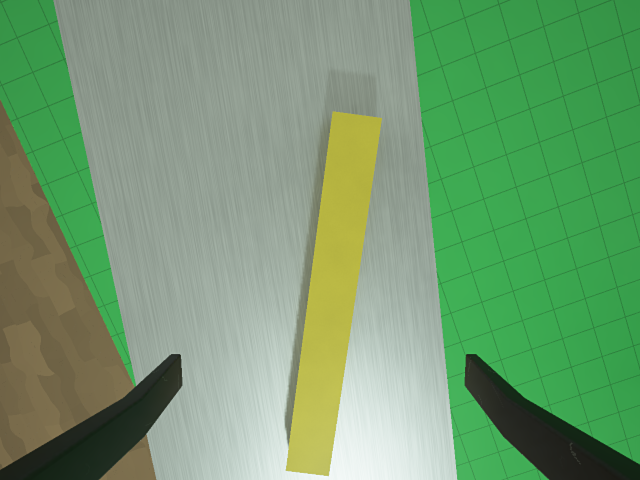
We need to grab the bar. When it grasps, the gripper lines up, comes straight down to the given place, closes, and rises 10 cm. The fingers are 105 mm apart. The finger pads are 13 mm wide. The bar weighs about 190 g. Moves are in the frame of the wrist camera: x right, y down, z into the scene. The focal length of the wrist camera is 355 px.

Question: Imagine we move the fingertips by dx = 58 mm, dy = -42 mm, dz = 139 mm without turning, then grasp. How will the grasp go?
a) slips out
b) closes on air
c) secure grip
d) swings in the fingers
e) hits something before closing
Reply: e
